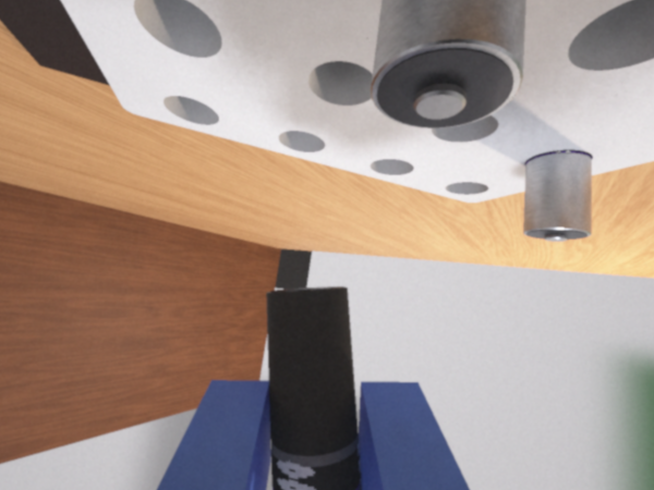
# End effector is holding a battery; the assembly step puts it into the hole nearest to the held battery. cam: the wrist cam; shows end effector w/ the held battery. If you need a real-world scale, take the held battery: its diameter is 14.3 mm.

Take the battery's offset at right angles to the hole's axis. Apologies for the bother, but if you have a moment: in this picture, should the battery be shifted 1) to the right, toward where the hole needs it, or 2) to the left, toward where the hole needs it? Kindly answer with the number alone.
1
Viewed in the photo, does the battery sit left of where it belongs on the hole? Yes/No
Yes
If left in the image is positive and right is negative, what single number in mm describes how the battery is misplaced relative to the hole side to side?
+1 mm
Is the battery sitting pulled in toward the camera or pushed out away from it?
Pulled in toward the camera, 4 mm.
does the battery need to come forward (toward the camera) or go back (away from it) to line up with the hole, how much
back, 4 mm
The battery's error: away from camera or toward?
Toward the camera.
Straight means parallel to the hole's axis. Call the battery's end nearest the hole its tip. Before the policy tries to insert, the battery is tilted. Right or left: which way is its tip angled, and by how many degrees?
Left, 12 degrees
